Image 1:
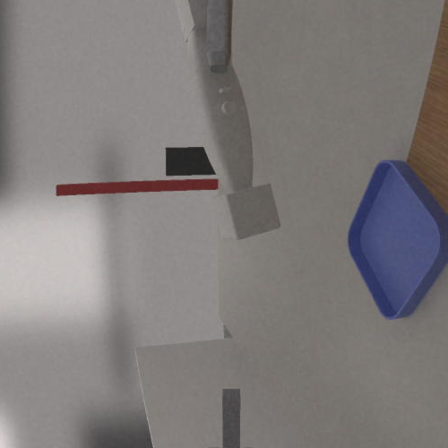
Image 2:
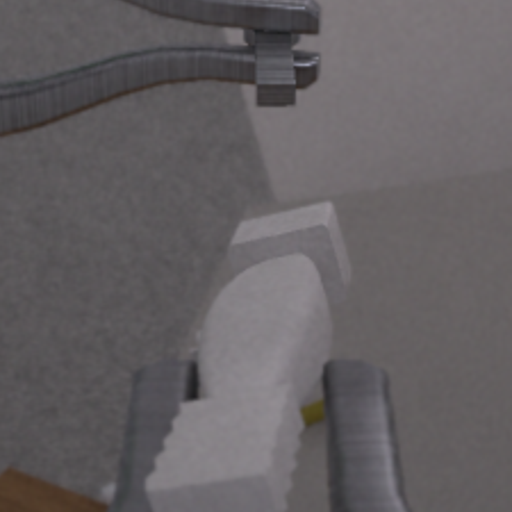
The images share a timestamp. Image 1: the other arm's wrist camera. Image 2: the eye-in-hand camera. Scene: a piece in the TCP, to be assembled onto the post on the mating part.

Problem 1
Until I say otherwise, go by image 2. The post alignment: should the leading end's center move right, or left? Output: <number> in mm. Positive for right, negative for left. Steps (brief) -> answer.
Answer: Leading end at [295, 247], post at [275, 95]
Gap along the axis ≈ 33.3 mm
Pushed straight on, it lands at [286, 117]
Its miss has a component of 9.4 px right
Scale that way ≈ 7.0 px/mm
Offset = 9.4 / 7.0 = 1.3 mm
=> -1.3
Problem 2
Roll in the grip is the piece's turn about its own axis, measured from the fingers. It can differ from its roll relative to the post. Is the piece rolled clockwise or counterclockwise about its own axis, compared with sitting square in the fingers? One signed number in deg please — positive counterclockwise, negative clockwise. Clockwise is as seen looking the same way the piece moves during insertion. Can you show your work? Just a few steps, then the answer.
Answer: Across its leading end, its midline runs from [248, 257] to [342, 236]
Square in the fingers, that would run from [246, 245] to [344, 248]
So it's rolled about 16° counterclockwise
=> 16
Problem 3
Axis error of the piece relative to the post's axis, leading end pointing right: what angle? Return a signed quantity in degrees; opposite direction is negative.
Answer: 7
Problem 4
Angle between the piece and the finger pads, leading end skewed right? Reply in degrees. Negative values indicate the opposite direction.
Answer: 7
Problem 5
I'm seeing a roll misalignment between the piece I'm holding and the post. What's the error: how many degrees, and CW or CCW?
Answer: 17° CCW
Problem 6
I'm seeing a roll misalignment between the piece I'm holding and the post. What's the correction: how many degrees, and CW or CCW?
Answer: 17° CW
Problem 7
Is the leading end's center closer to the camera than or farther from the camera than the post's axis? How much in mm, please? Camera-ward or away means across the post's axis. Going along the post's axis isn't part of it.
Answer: Farther, 3.8 mm
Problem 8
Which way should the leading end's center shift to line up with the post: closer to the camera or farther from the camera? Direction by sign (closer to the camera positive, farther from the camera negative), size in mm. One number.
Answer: 3.8
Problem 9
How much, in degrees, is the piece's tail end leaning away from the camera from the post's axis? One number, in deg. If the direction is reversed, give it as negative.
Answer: -15
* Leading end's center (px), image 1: [250, 232]
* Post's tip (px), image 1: [231, 393]
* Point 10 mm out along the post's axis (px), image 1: [231, 347]
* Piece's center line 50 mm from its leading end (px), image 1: [191, 4]
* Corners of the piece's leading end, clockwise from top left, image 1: [220, 237], [261, 226], [282, 227], [237, 240]
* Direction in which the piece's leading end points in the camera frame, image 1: [0.24, 0.96, 0.12]
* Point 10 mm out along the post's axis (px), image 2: [277, 128]
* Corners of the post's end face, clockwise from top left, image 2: [256, 83], [295, 83], [295, 106], [256, 106]
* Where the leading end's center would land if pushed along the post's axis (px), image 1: [248, 390]
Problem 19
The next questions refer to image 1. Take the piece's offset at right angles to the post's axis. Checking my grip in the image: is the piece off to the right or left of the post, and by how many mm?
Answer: Right, 3.7 mm
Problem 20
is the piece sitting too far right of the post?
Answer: yes
